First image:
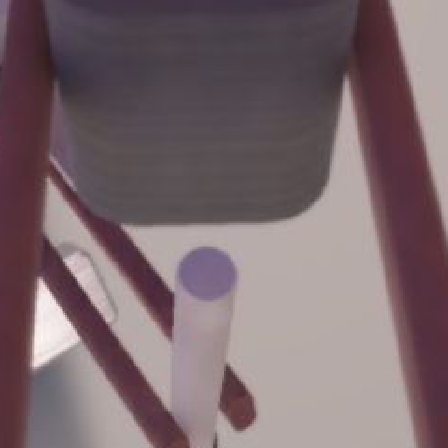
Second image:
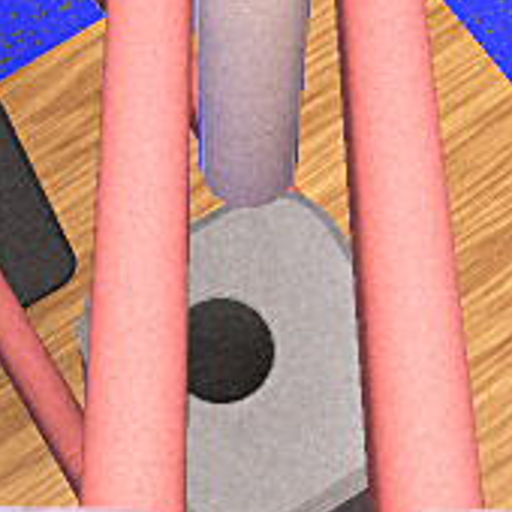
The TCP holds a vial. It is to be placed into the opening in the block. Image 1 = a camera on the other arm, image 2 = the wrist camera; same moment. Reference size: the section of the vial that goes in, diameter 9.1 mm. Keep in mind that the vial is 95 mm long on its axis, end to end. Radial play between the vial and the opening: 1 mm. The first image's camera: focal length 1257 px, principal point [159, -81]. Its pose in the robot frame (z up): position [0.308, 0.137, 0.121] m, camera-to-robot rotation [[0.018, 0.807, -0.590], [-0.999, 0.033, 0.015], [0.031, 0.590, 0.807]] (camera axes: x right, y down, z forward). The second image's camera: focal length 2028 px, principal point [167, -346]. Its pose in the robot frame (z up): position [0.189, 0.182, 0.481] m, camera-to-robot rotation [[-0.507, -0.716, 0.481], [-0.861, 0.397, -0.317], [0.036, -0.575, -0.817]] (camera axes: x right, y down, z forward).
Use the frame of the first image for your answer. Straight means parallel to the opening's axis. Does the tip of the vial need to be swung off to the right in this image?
No.

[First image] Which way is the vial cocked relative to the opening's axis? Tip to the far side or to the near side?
Near side

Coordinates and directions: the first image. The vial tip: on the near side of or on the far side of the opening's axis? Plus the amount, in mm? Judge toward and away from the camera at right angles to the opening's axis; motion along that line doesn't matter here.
Near side, 2.6 mm

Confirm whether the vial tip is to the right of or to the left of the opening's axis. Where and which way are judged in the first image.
Right

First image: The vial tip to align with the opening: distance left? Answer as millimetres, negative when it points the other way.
4.1

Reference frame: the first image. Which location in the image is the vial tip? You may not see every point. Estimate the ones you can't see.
[207, 273]

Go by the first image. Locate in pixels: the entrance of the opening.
[175, 127]

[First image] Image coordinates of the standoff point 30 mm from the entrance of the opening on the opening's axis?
[178, 237]

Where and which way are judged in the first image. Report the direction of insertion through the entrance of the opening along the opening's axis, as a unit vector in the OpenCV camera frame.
[-0.02, -0.65, -0.76]

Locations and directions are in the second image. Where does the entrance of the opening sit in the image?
[221, 348]

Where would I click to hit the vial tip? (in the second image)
[247, 164]

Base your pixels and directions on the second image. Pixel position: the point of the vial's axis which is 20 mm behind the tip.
[250, 75]

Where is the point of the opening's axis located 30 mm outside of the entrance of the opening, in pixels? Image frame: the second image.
[224, 236]

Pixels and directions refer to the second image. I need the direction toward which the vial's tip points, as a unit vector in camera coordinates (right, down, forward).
[0.02, 0.58, 0.81]

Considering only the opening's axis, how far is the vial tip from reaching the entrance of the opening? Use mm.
36.3 mm

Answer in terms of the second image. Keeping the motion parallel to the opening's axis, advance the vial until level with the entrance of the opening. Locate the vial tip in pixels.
[240, 308]

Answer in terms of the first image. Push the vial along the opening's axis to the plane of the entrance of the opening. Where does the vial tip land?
[208, 145]

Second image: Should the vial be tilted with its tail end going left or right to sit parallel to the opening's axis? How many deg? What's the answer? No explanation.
0°
